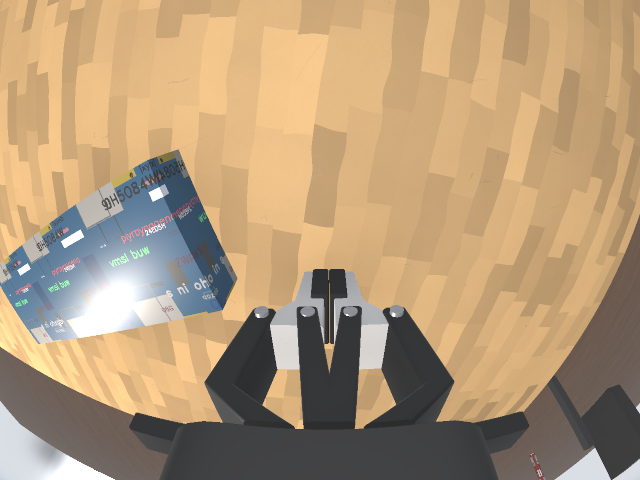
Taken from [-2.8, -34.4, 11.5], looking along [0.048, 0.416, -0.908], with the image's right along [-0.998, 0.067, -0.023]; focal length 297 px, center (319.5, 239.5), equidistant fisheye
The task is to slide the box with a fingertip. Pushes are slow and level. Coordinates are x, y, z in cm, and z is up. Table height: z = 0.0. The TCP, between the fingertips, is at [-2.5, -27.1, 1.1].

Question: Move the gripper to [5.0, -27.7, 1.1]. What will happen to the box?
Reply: It slides along with almost no turn.
